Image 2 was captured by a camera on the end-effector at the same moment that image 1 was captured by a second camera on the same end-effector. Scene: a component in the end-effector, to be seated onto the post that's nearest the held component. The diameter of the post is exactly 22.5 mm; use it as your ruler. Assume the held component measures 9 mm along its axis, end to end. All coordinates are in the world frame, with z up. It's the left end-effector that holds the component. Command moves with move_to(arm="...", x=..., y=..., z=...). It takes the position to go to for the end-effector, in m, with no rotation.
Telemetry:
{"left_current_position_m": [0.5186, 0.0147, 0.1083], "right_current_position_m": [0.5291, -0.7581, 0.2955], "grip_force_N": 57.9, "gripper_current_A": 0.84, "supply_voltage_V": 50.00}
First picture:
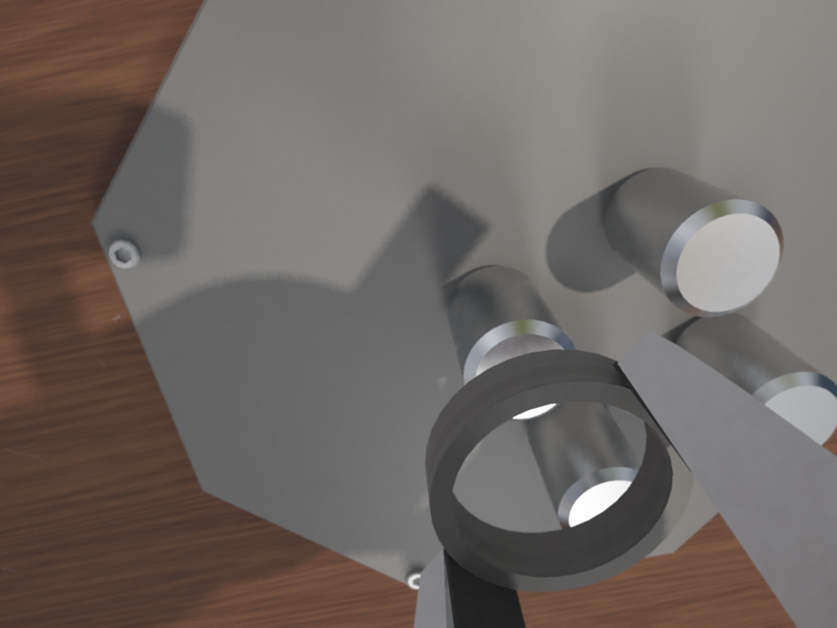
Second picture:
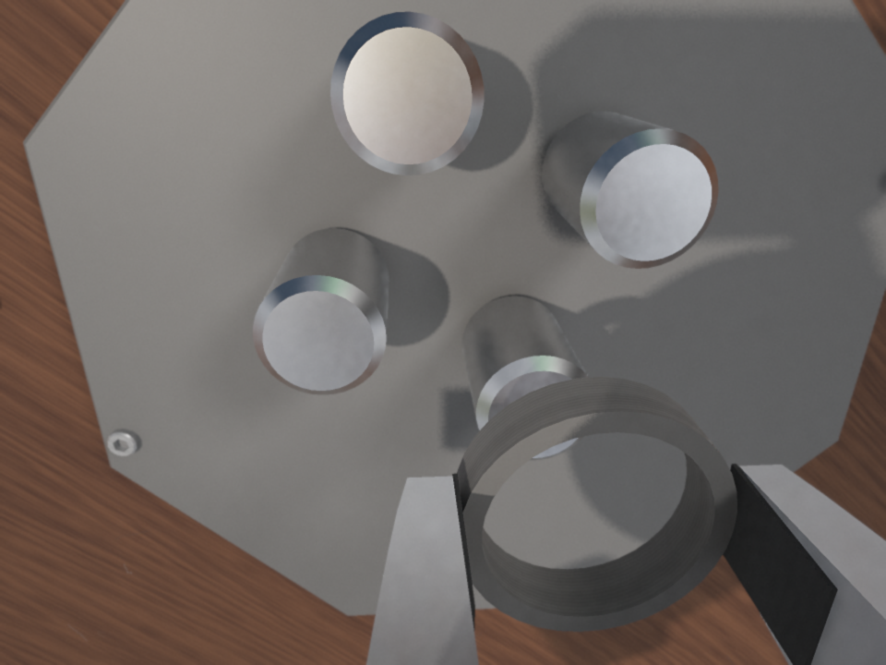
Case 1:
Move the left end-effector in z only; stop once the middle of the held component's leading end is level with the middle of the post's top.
move_to(arm="left", x=0.5186, y=0.0147, z=0.0873)
